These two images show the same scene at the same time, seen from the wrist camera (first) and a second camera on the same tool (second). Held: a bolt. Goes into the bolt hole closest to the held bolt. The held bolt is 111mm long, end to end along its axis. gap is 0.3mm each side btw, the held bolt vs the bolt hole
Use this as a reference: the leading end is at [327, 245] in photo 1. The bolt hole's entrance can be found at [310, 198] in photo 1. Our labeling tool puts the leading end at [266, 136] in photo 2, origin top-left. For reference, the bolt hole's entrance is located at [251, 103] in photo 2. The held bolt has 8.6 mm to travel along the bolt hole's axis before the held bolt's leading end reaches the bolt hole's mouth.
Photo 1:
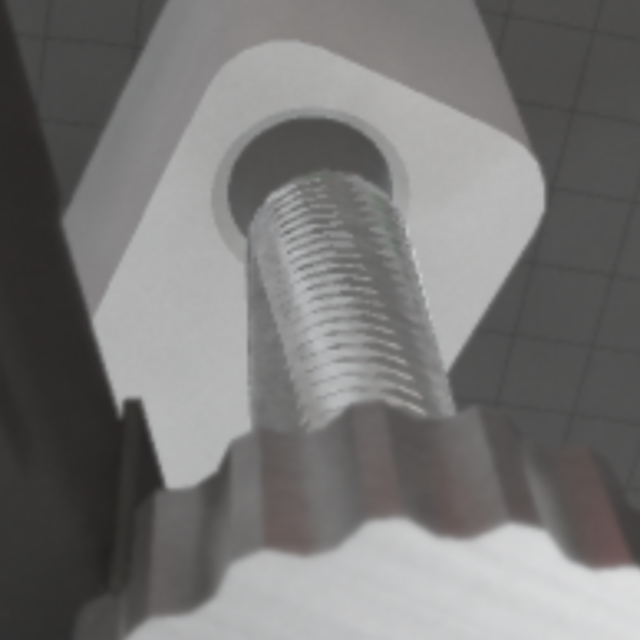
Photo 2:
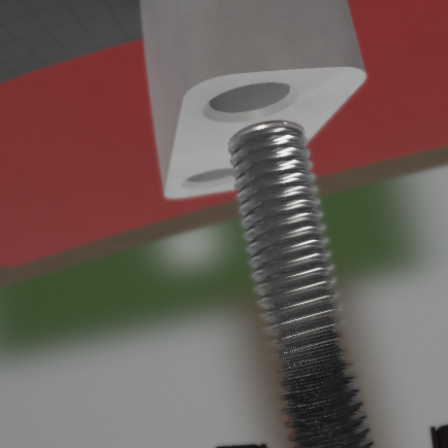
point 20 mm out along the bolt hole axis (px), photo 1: [317, 269]
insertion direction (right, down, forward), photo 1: [-0.09, -0.66, 0.74]
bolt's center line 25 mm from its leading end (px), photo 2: [284, 232]
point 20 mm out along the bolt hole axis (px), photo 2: [266, 179]
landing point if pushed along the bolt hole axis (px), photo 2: [259, 105]
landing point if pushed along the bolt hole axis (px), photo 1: [324, 216]
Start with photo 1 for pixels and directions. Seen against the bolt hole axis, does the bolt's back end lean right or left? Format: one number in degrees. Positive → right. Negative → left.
1
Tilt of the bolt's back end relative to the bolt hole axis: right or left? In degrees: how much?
1° right
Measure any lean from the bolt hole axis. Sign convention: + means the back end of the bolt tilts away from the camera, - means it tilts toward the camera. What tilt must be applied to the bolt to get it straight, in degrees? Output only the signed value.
+5
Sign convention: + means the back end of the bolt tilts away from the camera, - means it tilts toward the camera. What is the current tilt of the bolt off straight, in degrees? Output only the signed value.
-5
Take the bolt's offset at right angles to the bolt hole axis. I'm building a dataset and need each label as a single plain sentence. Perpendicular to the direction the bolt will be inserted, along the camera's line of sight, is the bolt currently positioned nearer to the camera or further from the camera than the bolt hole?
It is positioned further from the camera.
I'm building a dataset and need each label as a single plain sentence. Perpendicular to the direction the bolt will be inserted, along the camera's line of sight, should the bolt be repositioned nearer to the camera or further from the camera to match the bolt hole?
It should be repositioned nearer to the camera.
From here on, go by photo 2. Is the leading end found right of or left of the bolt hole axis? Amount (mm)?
2.1 mm right
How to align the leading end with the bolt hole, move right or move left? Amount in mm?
2.1 mm left
